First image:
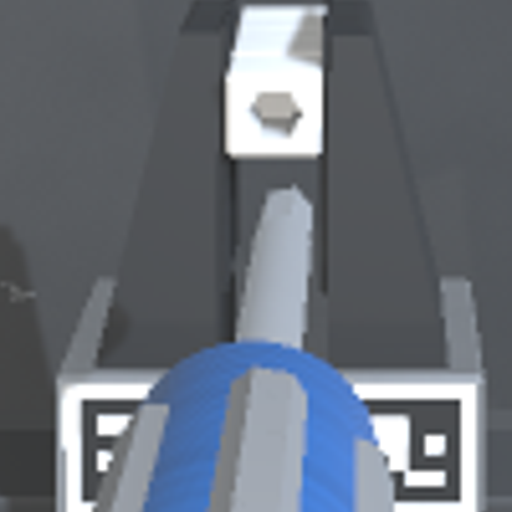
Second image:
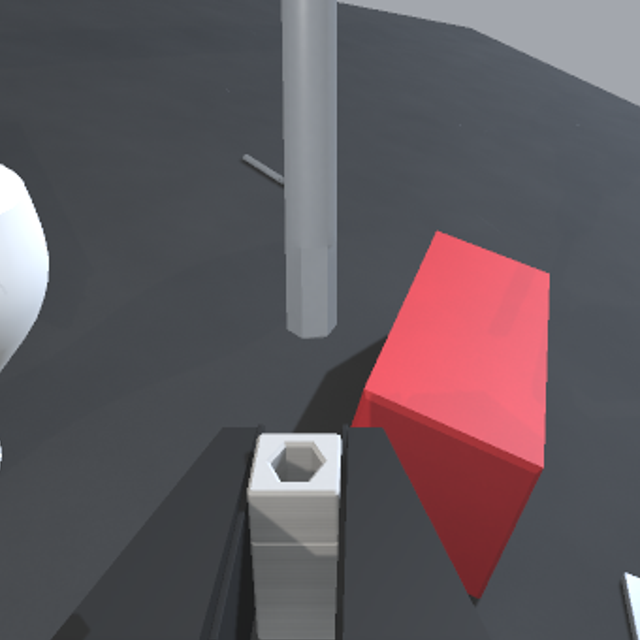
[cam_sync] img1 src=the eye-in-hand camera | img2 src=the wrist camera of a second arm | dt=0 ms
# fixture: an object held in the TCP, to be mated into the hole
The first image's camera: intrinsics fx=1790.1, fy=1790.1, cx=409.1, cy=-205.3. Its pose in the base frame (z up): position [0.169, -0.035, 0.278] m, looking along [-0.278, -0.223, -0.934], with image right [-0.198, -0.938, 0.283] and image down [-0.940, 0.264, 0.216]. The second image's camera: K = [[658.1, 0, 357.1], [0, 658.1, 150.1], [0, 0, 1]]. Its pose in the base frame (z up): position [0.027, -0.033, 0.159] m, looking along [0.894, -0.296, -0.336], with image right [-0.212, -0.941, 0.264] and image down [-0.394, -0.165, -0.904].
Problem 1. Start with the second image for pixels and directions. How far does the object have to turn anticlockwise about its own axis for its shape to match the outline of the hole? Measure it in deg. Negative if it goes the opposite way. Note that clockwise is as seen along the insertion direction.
-12
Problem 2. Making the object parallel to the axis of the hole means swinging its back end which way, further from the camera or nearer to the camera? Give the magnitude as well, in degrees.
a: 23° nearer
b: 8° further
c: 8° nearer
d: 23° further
c
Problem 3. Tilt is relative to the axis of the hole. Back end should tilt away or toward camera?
toward
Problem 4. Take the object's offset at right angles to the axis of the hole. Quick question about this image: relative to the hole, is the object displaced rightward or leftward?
It's displaced rightward.
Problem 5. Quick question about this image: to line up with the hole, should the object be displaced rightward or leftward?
It should be displaced leftward.
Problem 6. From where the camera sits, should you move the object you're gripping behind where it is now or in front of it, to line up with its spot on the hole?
Behind
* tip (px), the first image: (287, 211)
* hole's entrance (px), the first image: (273, 116)
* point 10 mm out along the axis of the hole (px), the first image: (268, 153)
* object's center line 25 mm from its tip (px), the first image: (275, 297)
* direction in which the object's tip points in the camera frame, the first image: [-0.03, -0.06, 1.00]
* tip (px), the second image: (311, 329)
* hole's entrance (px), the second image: (296, 460)
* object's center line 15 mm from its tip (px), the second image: (310, 192)
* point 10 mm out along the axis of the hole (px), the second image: (293, 391)
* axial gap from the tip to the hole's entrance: 19.7 mm
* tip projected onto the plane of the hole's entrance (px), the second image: (315, 474)
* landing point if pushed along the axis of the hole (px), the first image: (295, 134)
